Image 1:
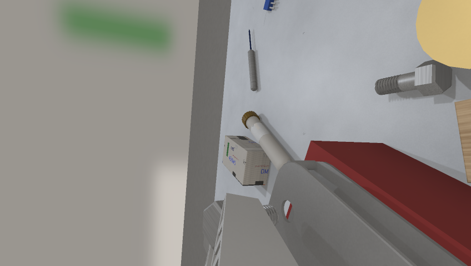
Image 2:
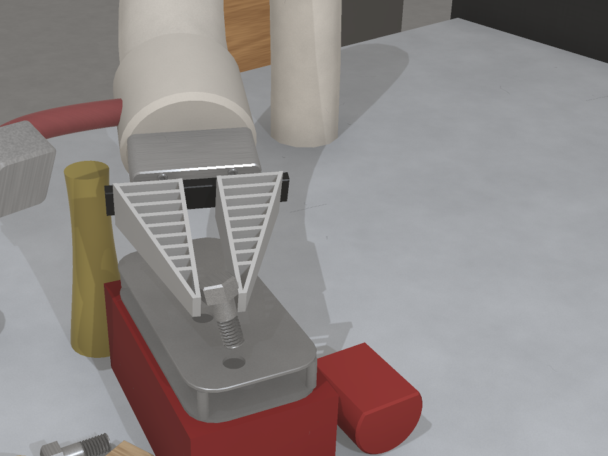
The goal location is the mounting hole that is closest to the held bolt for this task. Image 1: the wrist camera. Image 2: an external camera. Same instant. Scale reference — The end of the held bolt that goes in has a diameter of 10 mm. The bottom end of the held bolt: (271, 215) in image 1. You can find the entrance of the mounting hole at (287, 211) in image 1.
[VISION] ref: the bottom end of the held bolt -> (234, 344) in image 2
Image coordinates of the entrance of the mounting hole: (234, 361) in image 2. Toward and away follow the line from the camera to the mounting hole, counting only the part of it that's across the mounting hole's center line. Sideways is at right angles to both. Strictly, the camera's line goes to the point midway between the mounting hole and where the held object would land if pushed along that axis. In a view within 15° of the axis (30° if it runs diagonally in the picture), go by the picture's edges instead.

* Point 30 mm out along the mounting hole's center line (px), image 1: (228, 217)
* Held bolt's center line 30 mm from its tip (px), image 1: (218, 224)
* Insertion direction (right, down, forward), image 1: [0.93, 0.04, 0.38]
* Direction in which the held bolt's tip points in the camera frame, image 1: [0.78, 0.10, 0.62]
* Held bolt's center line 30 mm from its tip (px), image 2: (217, 284)
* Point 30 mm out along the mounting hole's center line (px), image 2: (233, 306)
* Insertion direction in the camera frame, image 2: [-0.03, 0.88, 0.48]
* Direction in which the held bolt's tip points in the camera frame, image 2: [0.23, 0.91, 0.35]
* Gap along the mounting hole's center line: 9.1 mm
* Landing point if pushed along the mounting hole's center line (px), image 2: (234, 360)
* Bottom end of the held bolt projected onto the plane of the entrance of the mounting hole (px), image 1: (287, 213)
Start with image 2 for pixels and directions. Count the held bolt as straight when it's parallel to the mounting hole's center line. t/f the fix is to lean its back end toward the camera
true
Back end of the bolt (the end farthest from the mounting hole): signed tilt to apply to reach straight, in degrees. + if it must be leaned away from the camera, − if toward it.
-9°
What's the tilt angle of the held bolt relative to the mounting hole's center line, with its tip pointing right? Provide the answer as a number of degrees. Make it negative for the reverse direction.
+14
